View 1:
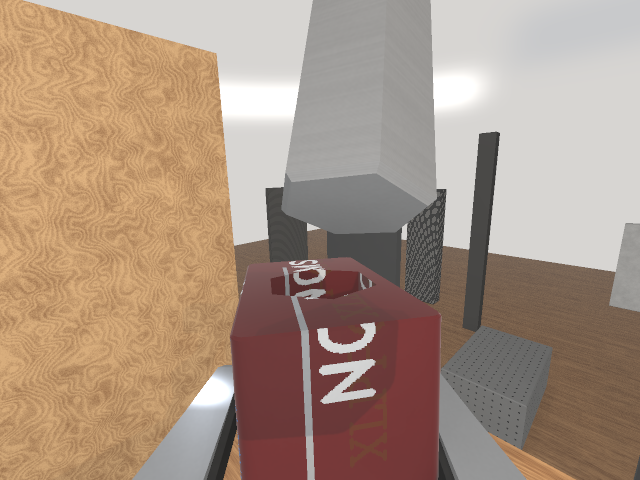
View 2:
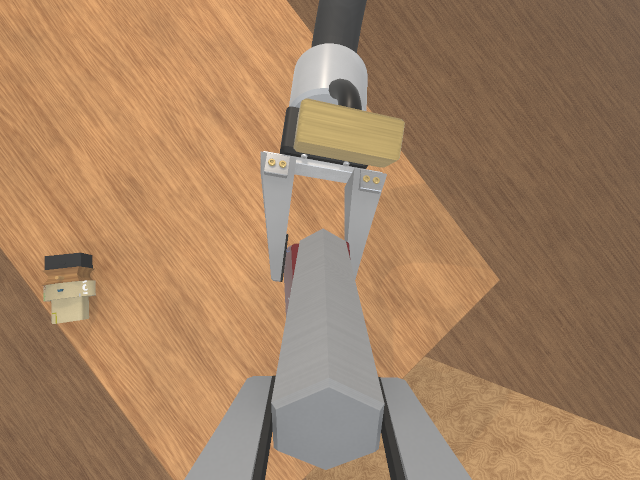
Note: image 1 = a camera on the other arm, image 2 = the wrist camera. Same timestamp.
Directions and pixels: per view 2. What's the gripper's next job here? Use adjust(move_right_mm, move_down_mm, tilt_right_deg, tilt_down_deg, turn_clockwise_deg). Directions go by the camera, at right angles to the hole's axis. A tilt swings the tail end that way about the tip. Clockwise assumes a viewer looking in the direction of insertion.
adjust(3.5, 22.2, 11, -25, -2)
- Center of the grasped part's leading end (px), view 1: (351, 210)
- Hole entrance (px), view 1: (320, 281)
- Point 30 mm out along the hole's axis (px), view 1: (316, 165)
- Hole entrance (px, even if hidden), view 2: (321, 289)
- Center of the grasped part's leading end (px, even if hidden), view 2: (322, 252)
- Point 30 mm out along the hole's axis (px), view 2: (333, 293)
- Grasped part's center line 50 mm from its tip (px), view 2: (323, 300)
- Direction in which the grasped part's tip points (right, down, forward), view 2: [0.00, -0.35, 0.94]
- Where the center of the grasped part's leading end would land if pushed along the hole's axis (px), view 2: (316, 253)
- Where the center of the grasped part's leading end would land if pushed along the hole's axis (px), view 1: (353, 310)
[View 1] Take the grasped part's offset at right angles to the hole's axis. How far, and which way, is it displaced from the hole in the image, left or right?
7.1 mm right
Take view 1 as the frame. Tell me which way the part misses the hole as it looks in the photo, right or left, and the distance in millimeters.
Right, 7.1 millimeters
